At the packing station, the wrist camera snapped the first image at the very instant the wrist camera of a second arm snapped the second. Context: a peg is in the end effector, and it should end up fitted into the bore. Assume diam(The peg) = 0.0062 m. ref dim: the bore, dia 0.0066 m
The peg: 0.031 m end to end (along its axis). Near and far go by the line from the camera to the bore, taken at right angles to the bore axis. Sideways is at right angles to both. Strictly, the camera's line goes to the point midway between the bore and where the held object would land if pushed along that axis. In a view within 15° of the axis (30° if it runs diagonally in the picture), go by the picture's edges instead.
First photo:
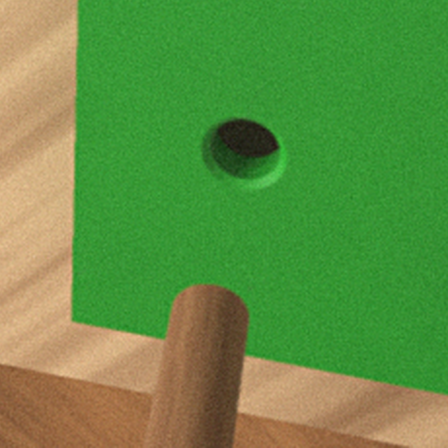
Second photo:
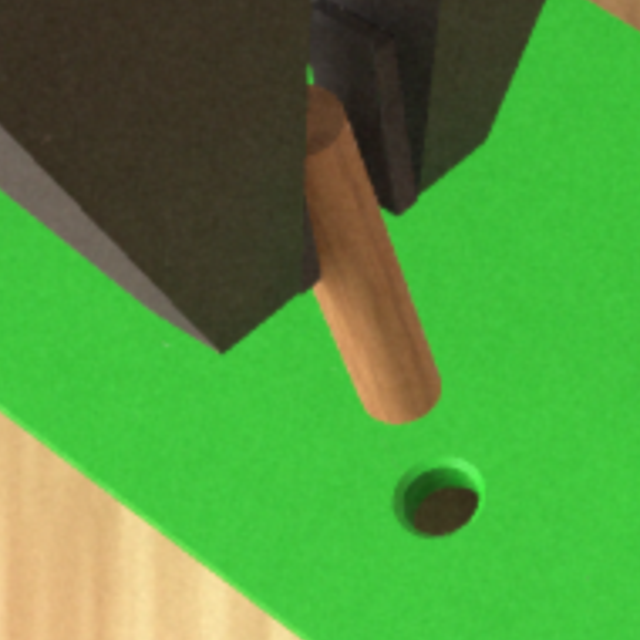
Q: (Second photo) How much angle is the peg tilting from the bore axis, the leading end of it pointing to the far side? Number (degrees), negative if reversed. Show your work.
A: Leading end at x=401, y=389
20 mm back along its center line: x=338, y=231
If it were straight, that would be at x=323, y=243
The difference has a component of 5.5 px to the far side
At about 12.04 px/mm, that's 5.5 / 12.04 = 0.5 mm
Its back end leans asin(0.5 / 20) = 1° that way, so its leading end points to the near side
=> -1
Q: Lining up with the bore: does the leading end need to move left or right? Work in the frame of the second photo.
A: Left
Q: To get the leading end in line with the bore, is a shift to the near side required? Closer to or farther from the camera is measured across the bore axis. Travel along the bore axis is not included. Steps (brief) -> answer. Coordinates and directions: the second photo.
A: The second photo: leading end at x=401, y=389, bore at x=439, y=497
The first photo: leading end at x=210, y=314, bore at x=243, y=153
Let g be the gap along the axis, d the offset away from the second photo's camera, and s the offset to the right in the second photo
s ≈ 1.4 mm
In the second photo it looks 8.6 mm out along the axis: 0.51 g + 0.86 d - 0.01 s = 8.6
In the first photo it looks 12.9 mm out along the axis: 0.57 g - 0.79 d + 0.2 s = 12.9
Solving: g = 19.8 mm, d = -1.7 mm
=> No
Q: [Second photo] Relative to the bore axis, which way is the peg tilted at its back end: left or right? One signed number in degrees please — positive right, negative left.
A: 4
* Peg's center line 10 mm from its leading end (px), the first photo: x=194, y=407
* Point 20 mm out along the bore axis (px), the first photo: x=203, y=294
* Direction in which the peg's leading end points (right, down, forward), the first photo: [0.16, -0.45, 0.88]
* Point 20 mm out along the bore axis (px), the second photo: x=374, y=380
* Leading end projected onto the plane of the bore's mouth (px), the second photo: x=462, y=504
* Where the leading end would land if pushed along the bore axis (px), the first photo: x=249, y=173
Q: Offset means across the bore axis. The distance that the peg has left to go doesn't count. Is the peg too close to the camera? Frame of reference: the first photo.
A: No.
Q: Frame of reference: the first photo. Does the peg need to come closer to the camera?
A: Yes.
